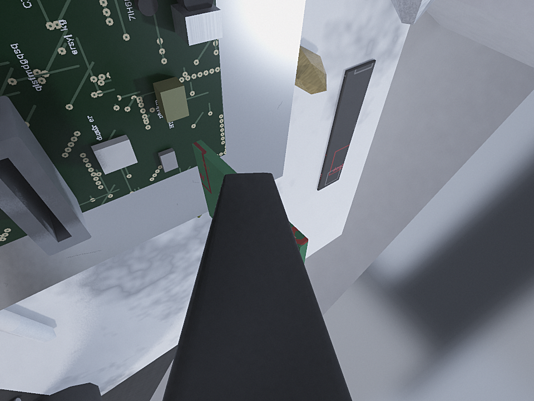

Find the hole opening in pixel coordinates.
[36, 206]

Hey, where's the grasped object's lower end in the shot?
[205, 181]

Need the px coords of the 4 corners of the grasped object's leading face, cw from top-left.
[191, 143], [200, 139], [215, 210], [209, 214]

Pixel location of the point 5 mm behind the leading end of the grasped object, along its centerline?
[217, 193]

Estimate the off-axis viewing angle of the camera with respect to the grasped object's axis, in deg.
50 degrees

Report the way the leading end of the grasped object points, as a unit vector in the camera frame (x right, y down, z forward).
[-0.63, -0.59, 0.50]

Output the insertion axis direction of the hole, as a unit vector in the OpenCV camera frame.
[-0.56, -0.66, 0.50]

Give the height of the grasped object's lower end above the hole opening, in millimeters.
8.5 mm

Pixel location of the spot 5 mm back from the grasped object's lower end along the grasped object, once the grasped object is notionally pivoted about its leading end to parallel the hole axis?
[215, 195]

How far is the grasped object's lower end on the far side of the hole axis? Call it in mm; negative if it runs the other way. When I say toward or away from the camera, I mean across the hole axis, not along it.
4.7

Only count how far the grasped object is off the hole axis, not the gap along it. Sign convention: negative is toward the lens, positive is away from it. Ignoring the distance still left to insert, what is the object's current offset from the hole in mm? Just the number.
4.7

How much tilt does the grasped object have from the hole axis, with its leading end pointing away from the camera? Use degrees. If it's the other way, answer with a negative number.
3

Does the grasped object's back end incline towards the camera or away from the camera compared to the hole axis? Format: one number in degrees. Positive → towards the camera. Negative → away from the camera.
3

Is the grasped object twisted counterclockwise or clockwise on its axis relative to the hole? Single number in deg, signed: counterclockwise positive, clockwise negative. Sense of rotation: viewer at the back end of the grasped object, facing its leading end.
2

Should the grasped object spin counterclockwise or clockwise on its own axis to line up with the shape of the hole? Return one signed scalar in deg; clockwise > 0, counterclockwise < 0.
2

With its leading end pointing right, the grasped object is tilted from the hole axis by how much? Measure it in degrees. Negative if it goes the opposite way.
-5
